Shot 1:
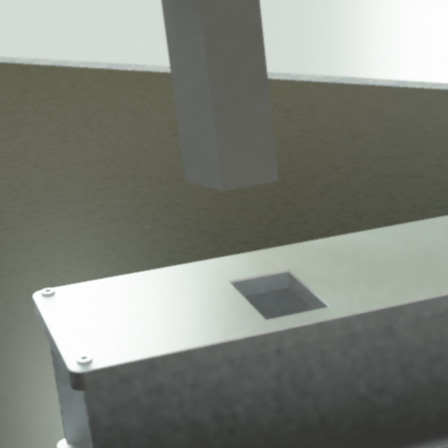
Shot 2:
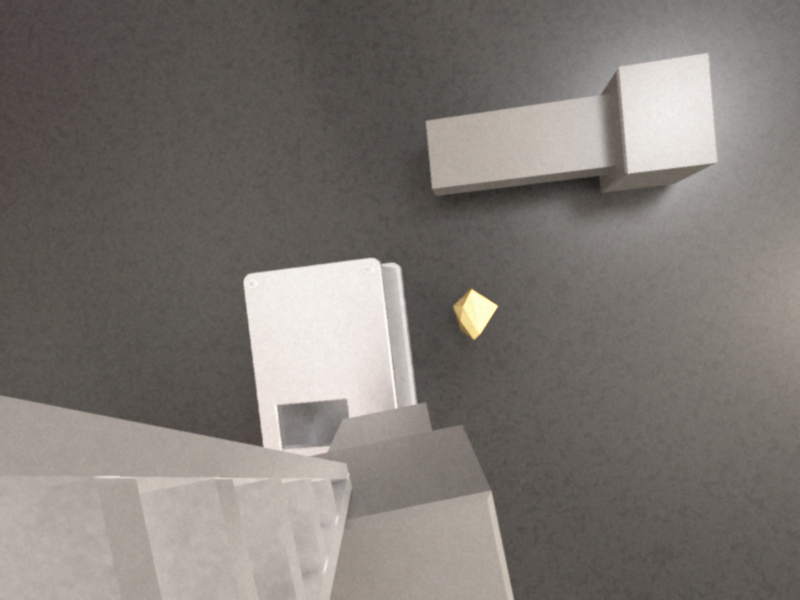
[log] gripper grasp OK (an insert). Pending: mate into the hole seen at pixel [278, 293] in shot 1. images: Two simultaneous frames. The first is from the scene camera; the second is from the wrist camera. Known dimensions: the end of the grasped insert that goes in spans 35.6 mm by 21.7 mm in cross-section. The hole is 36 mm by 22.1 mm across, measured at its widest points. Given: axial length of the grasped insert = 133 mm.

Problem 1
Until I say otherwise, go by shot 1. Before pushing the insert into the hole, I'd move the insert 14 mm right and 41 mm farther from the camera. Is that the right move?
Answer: No. That move goes the wrong way. Tilt the insert's rear end 3° right and 8° closer to the camera, pivoting on its leading end. Roll it 5° clockwise, as seen from its rear end. Move the insert 14 mm right and 41 mm closer to the camera. Then slide it straight in.
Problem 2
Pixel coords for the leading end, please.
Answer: (230, 180)
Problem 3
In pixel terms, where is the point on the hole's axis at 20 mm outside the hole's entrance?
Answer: (275, 237)
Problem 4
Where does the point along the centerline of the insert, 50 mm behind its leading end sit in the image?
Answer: (213, 37)
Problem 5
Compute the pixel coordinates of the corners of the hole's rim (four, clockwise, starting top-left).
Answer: (230, 281), (288, 270), (329, 306), (266, 318)
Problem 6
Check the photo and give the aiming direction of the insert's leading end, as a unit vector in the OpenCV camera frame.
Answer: [0.10, 0.94, 0.33]
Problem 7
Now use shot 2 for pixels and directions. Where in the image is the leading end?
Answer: (389, 436)
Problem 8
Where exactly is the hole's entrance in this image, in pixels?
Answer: (313, 425)
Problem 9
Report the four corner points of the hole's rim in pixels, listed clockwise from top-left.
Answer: (275, 405), (346, 399), (351, 445), (281, 449)
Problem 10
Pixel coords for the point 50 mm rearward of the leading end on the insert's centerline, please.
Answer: (385, 480)
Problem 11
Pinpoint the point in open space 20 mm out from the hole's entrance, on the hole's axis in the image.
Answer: (298, 437)
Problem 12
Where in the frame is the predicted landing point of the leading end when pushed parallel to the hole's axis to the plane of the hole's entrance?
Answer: (400, 418)
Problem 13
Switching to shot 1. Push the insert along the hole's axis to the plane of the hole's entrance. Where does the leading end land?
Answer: (235, 253)
